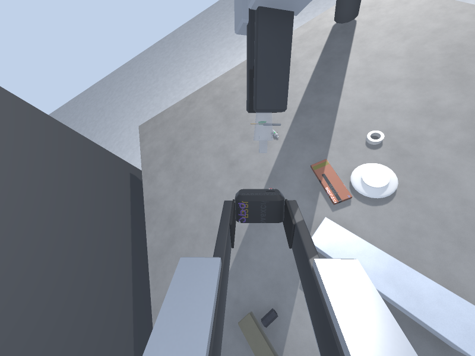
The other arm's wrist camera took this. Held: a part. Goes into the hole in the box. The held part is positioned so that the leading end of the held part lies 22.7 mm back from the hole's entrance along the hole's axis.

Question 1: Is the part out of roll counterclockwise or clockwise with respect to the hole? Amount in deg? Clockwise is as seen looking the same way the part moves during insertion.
Unclear from this view: somewhere between 8 degrees clockwise and 45 degrees counterclockwise. I'd look again from closer, or from another side.

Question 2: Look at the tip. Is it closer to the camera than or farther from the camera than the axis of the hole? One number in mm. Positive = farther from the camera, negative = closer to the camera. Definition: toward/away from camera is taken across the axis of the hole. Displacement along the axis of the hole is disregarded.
2.1

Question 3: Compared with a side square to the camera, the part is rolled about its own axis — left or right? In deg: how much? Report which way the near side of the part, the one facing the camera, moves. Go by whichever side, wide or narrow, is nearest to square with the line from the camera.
Unclear from this view: somewhere between 23 degrees left and 30 degrees right. I'd look again from closer, or from another side.

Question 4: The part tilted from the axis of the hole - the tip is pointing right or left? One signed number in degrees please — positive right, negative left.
-1

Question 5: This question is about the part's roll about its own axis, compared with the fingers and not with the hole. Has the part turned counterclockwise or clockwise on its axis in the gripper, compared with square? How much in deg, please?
Unclear from this view: somewhere between 8 degrees clockwise and 45 degrees counterclockwise. I'd look again from closer, or from another side.

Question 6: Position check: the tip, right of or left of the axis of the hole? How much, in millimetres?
Left, 4.6 mm

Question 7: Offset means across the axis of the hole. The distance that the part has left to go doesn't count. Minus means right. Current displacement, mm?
4.6 mm
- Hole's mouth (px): x=270, y=191
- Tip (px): x=263, y=152
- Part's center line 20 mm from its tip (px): x=264, y=116
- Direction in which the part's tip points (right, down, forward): [0.01, 0.97, 0.25]
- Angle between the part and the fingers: 5 degrees
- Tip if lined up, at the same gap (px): x=271, y=153
